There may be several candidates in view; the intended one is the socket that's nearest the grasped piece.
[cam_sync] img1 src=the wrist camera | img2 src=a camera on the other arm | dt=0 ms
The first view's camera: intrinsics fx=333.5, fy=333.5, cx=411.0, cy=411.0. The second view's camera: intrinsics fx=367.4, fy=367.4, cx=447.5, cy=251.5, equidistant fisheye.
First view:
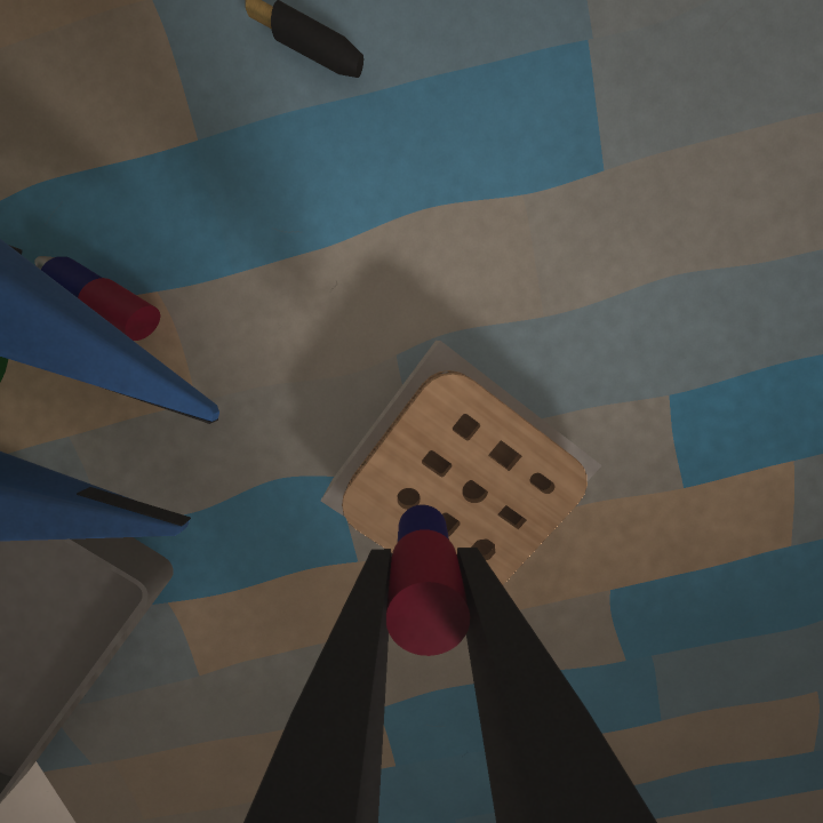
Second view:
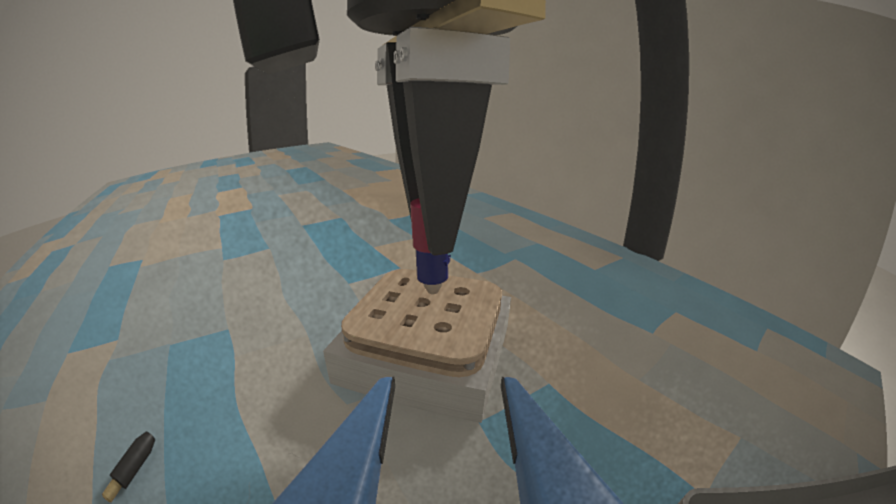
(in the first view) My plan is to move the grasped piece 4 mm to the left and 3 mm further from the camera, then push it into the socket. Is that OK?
No. Tilt the grasped piece's rear end 2° further from the camera, pivoting on its tip. Then make that move, and push it straight in.
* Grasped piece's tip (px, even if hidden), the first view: (421, 514)
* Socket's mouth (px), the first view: (408, 498)
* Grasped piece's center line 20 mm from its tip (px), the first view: (423, 551)
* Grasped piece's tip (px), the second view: (433, 291)
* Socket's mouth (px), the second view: (442, 327)
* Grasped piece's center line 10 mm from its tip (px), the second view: (432, 272)
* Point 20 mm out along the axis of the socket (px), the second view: (443, 290)
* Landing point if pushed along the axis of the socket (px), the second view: (432, 323)
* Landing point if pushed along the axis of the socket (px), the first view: (419, 489)
